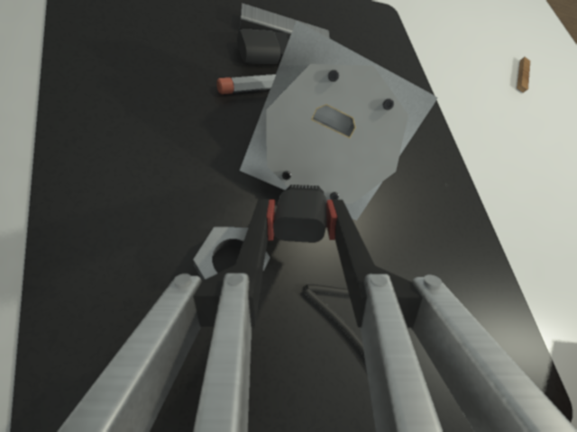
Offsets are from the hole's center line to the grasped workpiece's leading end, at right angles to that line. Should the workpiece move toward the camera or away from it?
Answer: toward
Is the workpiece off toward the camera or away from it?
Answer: away
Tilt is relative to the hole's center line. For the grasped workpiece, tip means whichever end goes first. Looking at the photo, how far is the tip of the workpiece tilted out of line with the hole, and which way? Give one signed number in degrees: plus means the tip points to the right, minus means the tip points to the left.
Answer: 5°
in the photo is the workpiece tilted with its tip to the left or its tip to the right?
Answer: right
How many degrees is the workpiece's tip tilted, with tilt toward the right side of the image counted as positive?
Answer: 5°
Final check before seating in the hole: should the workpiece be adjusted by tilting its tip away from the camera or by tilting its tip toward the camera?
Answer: It should be adjusted by tilting its tip 3° away from the camera.
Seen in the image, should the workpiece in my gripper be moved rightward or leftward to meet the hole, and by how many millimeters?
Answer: Rightward, 24 mm
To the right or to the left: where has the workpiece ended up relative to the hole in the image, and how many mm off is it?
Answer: To the left, 24 mm
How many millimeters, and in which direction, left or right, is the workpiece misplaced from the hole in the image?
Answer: 24 mm, left
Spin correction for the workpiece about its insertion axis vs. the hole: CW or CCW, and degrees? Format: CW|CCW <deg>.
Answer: CW 24
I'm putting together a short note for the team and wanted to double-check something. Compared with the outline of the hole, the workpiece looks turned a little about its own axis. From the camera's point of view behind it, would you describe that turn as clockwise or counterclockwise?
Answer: Counterclockwise
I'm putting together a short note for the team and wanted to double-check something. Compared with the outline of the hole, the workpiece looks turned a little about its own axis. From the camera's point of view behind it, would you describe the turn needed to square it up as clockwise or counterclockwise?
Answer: Clockwise
